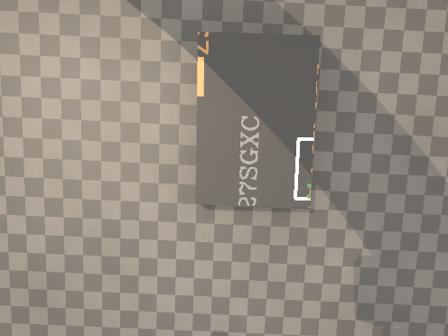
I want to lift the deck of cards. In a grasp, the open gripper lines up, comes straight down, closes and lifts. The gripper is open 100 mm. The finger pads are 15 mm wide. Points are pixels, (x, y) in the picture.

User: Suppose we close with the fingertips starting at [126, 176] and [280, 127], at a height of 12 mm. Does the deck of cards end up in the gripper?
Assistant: No.
